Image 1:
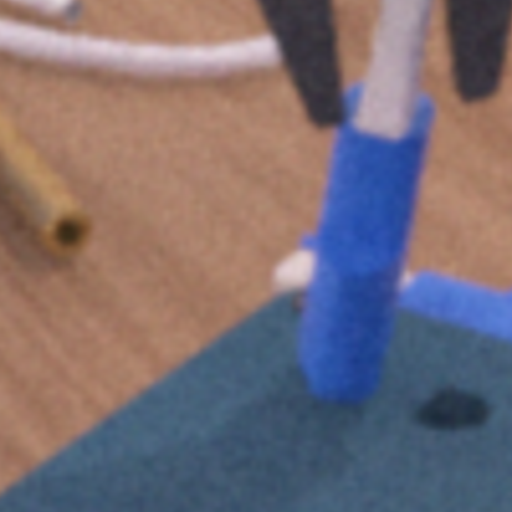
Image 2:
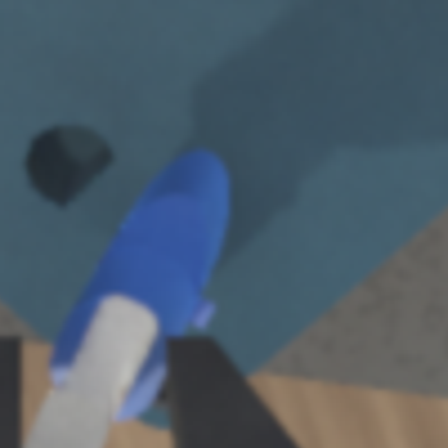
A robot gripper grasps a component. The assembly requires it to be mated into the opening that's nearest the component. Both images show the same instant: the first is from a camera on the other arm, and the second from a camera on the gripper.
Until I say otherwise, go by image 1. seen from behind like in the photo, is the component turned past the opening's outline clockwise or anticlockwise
anticlockwise
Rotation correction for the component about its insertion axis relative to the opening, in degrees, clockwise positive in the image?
+21
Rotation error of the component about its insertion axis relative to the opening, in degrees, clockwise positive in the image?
-21
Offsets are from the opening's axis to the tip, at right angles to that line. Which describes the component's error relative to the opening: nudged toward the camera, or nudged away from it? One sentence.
It's nudged away from the camera.
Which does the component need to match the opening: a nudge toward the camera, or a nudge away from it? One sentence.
It needs a nudge toward the camera.
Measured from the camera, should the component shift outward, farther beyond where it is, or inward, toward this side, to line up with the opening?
Inward
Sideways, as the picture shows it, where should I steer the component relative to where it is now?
Further right
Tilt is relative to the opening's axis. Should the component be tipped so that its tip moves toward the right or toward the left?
Its tip should move toward the right.
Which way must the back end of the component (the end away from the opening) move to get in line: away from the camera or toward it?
Away from the camera
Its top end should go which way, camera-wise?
Away from the camera.
